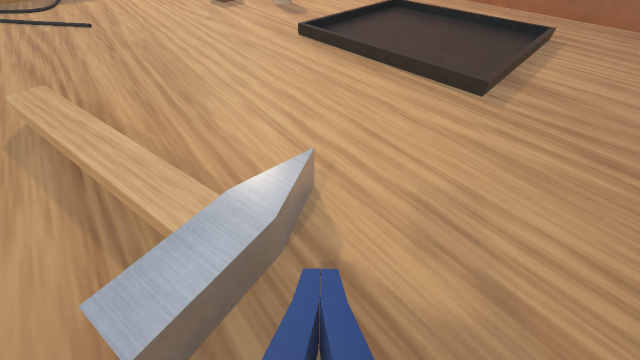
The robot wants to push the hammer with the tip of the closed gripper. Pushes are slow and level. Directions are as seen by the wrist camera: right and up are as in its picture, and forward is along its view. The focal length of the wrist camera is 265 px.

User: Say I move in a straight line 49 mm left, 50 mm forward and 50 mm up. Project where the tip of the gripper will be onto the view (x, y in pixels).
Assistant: (243, 178)

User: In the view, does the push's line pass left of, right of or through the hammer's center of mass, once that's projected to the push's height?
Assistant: Right of it

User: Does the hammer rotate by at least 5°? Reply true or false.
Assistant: true
